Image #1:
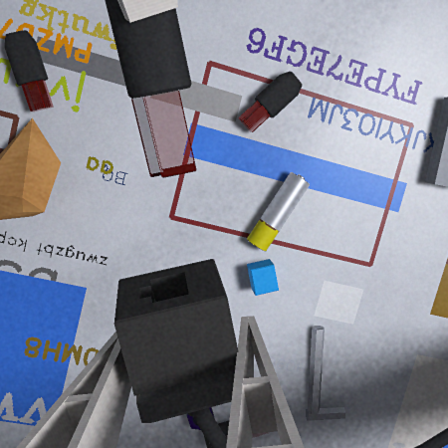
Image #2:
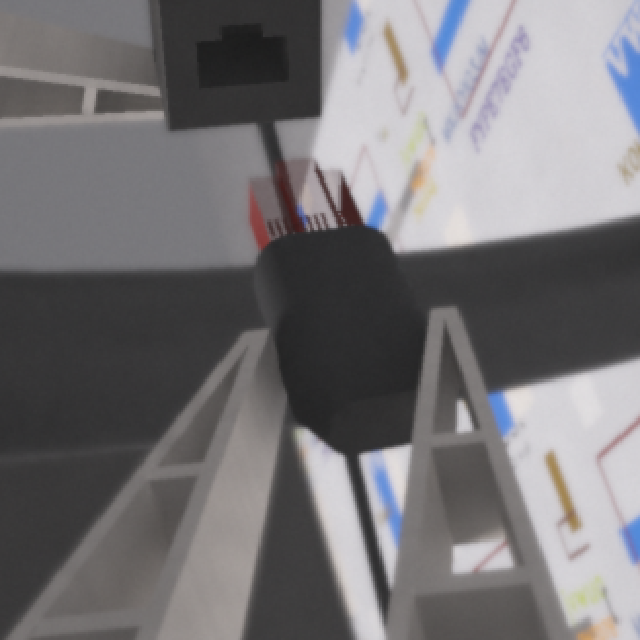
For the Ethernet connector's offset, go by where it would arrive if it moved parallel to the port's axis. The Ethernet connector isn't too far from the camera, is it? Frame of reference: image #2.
Yes, it is.
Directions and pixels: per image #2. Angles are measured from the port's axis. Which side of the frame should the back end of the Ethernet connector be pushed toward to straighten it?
Left
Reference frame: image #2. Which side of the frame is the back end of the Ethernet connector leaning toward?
Right
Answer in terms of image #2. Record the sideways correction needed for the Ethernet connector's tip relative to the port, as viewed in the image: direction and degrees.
Right, 2°
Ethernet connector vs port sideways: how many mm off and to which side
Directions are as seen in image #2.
1.3 mm, right
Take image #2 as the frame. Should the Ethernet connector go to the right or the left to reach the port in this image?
The left
